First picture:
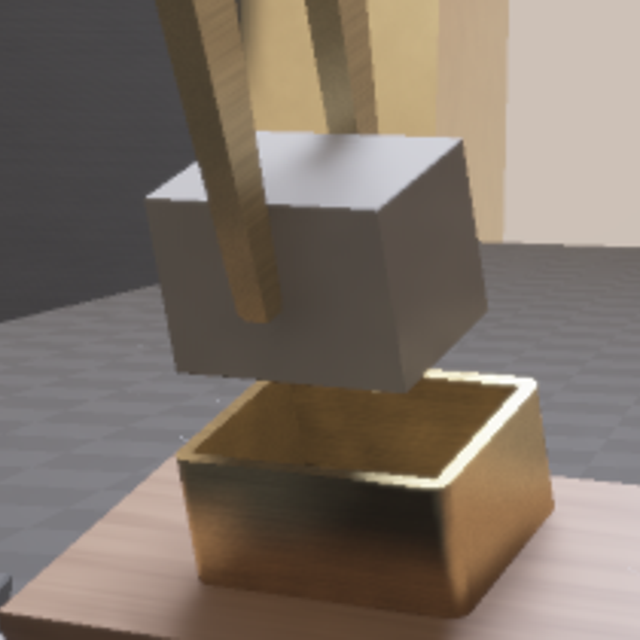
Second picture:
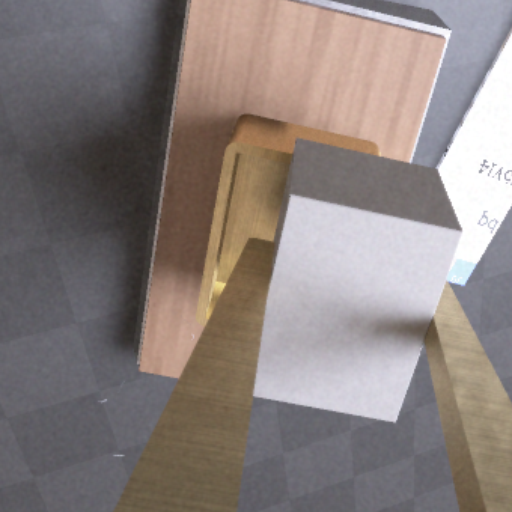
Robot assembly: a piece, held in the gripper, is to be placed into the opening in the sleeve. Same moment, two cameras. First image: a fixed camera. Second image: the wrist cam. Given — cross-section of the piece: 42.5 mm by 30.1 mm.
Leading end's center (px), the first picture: (333, 342)
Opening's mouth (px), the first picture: (357, 418)
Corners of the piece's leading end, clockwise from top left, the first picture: (176, 373), (268, 296), (488, 311), (406, 394)
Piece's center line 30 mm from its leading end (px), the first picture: (305, 171)
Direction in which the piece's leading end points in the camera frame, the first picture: [0.15, 0.96, 0.24]
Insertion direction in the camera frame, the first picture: [0.15, 0.96, 0.24]
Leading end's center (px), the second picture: (343, 242)
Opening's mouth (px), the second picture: (286, 254)
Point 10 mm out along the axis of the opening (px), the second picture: (284, 274)
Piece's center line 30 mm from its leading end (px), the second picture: (346, 316)
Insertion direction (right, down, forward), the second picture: [0.00, -0.45, 0.89]
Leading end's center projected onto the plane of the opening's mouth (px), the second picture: (342, 228)
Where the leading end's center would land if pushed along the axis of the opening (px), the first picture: (340, 382)
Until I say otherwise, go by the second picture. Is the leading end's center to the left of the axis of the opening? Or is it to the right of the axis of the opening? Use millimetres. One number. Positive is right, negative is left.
12.7
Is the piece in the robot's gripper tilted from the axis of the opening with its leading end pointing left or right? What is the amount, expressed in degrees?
0°
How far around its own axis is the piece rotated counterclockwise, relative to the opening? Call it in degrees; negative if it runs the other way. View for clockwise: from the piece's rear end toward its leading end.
0
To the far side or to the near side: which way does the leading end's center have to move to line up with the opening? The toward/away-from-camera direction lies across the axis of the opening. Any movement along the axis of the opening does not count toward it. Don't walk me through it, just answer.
Far side
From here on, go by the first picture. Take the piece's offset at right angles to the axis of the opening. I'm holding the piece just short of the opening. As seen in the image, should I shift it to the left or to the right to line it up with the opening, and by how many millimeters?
To the right, 1.8 mm
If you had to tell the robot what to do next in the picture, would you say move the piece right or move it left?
I'd say move it right.
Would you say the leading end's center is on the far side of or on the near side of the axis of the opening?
Far side
